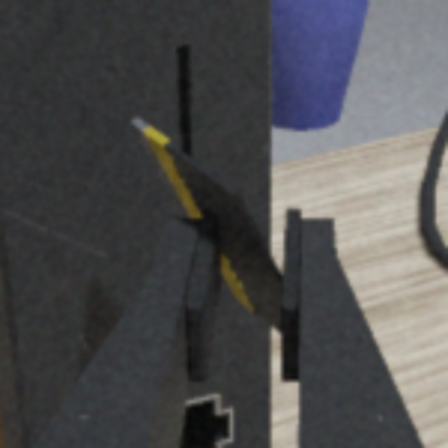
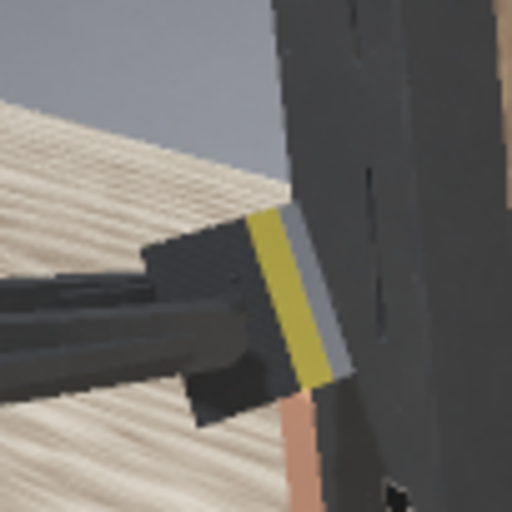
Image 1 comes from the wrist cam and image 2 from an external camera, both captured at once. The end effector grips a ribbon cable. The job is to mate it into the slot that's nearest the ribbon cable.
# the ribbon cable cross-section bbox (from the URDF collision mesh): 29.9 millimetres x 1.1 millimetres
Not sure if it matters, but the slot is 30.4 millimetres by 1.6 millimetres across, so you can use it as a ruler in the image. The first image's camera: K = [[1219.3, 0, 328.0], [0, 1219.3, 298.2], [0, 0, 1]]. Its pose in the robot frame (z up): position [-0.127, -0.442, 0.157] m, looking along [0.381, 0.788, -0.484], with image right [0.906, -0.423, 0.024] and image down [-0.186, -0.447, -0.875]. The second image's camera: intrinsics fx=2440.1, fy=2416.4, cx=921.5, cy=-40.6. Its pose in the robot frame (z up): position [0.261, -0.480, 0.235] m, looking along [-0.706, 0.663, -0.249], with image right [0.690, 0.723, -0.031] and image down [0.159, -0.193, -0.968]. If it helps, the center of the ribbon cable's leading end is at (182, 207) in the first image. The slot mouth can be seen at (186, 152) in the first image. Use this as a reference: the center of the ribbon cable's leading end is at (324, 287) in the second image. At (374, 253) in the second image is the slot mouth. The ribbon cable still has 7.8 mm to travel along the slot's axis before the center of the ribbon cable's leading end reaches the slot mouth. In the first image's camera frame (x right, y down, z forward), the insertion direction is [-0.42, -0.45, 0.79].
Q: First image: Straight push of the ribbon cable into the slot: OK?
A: No. Tilt the ribbon cable's back end 6° to the left, pivoting on its leading end. Turn it 25° clockwise, as seen from its back end. Shift the ribbon cable 3.6 mm to the right and 4.4 mm toward the top of the picture. Then push it straight in.
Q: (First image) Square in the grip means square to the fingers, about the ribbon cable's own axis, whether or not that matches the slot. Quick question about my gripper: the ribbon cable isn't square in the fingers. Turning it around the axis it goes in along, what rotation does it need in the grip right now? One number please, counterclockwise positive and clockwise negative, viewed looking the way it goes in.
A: -25°
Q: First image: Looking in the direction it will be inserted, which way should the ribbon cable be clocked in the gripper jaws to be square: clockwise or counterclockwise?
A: Clockwise
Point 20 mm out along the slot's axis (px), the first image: (238, 207)
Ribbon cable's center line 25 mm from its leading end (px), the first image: (270, 276)
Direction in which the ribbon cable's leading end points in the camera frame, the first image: [-0.52, -0.39, 0.76]
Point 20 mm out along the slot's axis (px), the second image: (264, 288)
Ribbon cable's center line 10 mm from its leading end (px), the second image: (272, 304)
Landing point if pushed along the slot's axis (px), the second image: (365, 274)
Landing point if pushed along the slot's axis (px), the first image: (164, 185)
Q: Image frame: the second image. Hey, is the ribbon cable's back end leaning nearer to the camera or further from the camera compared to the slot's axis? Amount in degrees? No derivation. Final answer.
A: Nearer, 6°
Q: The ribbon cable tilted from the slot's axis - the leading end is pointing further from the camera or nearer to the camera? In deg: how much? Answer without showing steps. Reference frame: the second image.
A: Further, 6°
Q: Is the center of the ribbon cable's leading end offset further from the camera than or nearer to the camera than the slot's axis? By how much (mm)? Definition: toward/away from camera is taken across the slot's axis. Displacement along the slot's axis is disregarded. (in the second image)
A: Further, 5.0 mm
